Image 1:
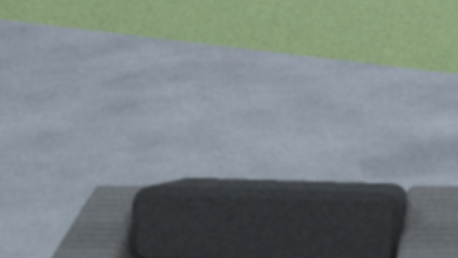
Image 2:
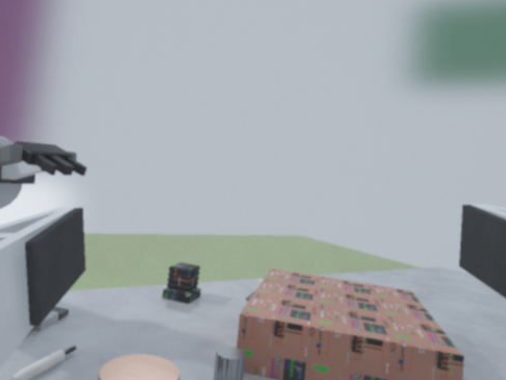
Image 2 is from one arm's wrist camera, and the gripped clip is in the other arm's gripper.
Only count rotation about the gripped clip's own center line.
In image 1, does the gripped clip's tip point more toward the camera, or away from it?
away
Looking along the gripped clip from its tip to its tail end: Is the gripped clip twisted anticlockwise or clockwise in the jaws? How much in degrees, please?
anticlockwise, 2°
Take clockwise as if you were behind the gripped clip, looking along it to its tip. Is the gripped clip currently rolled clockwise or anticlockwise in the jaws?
clockwise
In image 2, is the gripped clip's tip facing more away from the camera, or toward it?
toward
